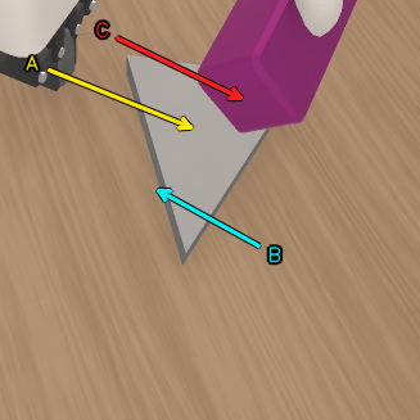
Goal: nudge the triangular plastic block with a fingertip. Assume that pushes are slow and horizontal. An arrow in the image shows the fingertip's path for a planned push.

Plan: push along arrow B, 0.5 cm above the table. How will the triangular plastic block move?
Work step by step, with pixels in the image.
The push goes from [258, 245] to [158, 190].
In the image, it goes mostly left.
The center of mass is at [202, 130].
The push's line passes below the center of mass.
Pushing left, below the center of mass, turns it clockwise.
Answer: It slides, and turns clockwise by about 35° (seen from above).
